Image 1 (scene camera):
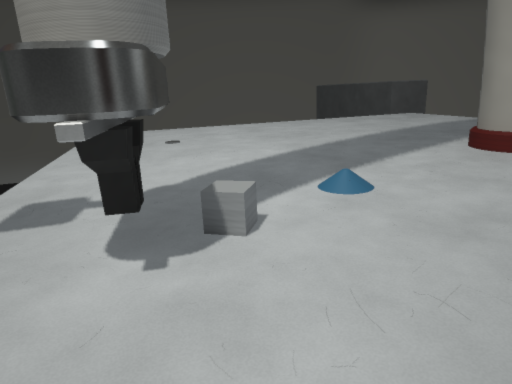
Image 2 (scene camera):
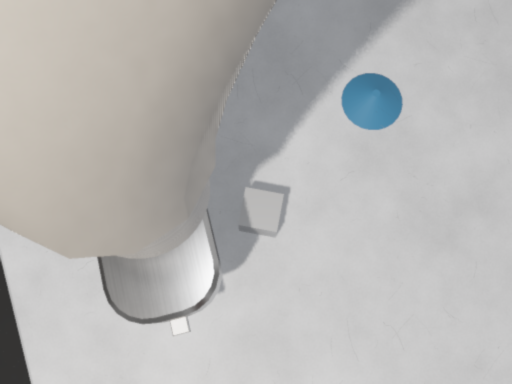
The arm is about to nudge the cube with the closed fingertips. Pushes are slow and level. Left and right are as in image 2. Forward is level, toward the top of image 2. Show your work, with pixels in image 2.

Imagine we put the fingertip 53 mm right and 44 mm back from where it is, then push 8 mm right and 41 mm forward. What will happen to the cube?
Center of mass: [260, 213]
Path: [257, 294] to [270, 224]
Looking along the push, its line passes 7 mm right of the center of mass.
Pushing on the right turns it counterclockwise.
Answer: It slides, and turns counterclockwise by about 25° (seen from above).
